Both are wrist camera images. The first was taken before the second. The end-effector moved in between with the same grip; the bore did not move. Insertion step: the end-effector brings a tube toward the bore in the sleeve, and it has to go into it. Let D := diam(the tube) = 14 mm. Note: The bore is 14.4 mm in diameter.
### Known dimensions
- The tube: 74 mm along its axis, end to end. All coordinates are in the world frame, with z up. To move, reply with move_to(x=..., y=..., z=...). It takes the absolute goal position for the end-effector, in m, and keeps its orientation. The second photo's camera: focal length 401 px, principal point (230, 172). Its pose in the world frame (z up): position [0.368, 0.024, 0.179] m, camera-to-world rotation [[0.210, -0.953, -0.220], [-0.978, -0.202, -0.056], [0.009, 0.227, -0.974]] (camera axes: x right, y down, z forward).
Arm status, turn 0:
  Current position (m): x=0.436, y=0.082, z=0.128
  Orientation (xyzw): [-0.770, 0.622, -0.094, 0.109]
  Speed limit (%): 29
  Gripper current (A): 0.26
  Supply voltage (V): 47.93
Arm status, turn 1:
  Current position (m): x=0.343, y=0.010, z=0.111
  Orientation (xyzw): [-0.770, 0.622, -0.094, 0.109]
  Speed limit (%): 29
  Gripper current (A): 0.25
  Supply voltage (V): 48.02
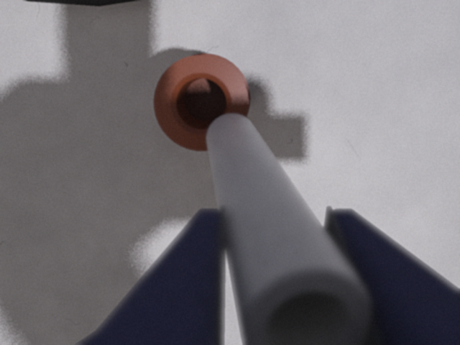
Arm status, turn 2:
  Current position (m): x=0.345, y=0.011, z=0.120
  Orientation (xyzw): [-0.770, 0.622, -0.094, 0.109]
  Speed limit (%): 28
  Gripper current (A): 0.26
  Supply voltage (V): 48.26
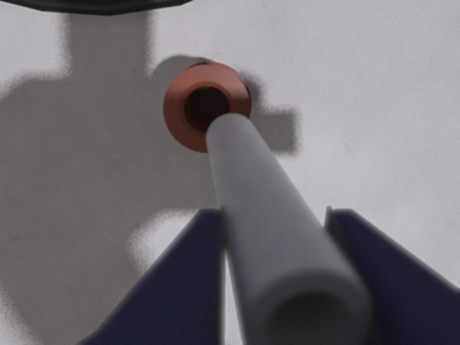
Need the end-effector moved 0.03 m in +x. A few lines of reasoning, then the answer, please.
Now at x=0.345, y=0.011, z=0.120
Move by x=0.030, y=0.000, z=0.000
x: 0.345 + 0.030 = 0.375
y: 0.011 + 0.000 = 0.011
z: 0.120 + 0.000 = 0.120
Answer: move_to(x=0.375, y=0.011, z=0.120)
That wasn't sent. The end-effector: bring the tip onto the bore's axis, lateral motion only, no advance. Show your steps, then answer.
Now at x=0.345, y=0.011, z=0.120
Move by x=0.005, y=0.009, z=0.000
x: 0.345 + 0.005 = 0.350
y: 0.011 + 0.009 = 0.020
z: 0.120 + 0.000 = 0.120
Answer: move_to(x=0.350, y=0.020, z=0.120)
